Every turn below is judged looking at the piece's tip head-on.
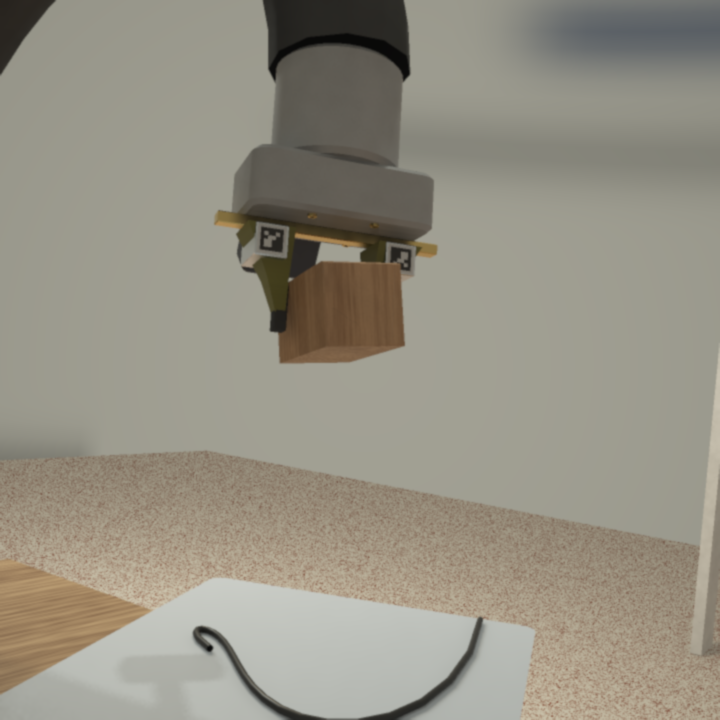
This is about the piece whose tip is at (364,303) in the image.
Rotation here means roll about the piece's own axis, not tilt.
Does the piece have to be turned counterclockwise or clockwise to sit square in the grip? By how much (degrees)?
Clockwise, 7 degrees
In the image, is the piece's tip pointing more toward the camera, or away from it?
Toward
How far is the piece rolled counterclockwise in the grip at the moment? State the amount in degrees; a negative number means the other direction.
+7
